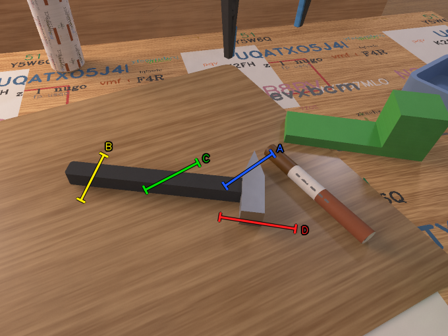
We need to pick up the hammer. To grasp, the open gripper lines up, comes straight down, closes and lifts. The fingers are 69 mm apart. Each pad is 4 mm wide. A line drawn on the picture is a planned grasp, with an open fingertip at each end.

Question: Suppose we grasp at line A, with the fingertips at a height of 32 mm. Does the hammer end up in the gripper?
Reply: No.
